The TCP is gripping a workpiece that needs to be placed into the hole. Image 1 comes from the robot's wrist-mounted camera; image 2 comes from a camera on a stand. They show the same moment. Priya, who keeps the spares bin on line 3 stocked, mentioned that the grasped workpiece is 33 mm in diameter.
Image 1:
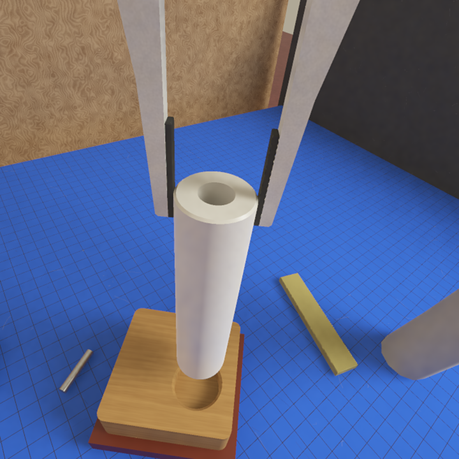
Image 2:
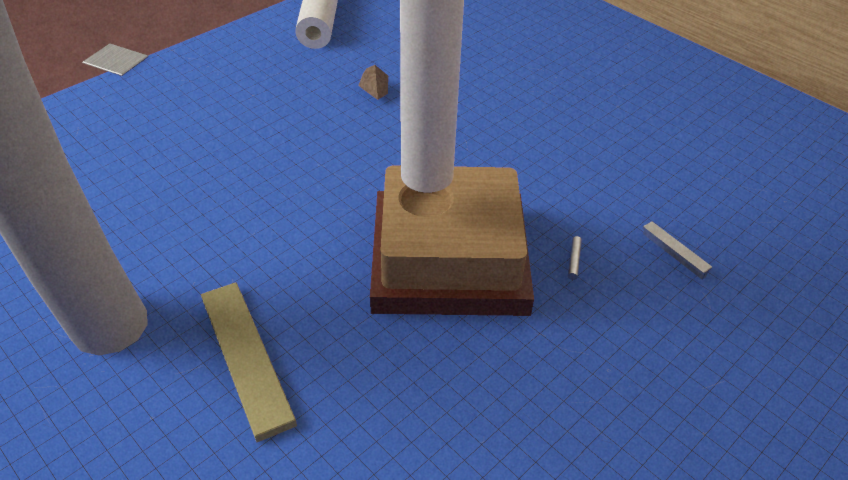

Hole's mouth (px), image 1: x=197, y=382
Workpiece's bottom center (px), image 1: x=200, y=354
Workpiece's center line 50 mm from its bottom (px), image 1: x=204, y=316
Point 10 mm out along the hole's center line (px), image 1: x=197, y=377
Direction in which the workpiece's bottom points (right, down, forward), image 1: [-0.11, 0.73, 0.68]
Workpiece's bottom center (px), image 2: x=427, y=174
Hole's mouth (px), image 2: x=426, y=197
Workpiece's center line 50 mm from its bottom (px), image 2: x=429, y=109
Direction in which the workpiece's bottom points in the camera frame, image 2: [-0.02, 0.69, 0.72]
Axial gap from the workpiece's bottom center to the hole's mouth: 27 mm
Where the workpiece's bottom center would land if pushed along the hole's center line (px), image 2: x=426, y=206
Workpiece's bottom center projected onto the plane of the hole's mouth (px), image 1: x=199, y=371
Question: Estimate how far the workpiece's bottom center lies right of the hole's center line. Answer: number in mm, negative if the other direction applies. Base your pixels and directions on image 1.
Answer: 1
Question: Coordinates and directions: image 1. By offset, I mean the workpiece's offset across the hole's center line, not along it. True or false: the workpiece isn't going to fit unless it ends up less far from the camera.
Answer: True
